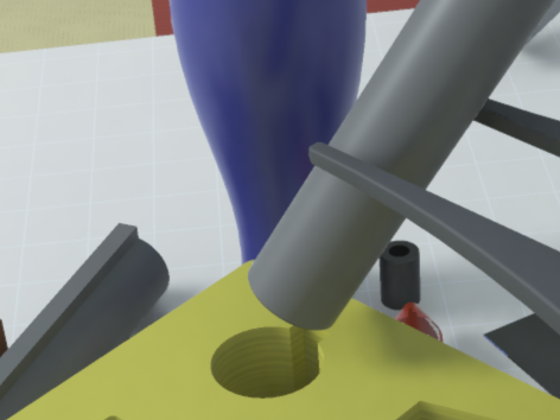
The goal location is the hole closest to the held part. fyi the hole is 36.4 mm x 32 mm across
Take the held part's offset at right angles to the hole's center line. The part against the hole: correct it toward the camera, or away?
toward the camera
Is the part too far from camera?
Yes
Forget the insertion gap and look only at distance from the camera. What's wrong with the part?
Too far from the camera.
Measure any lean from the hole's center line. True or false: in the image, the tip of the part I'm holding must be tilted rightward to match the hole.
True
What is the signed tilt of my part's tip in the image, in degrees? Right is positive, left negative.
-33°
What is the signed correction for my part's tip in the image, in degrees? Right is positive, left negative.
33°
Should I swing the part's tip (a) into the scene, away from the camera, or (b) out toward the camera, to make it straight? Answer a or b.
a
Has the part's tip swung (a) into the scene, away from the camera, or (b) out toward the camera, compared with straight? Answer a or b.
b
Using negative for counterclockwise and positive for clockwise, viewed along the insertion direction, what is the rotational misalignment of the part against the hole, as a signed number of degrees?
+3°
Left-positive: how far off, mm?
-7.9 mm
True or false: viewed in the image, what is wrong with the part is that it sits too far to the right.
True
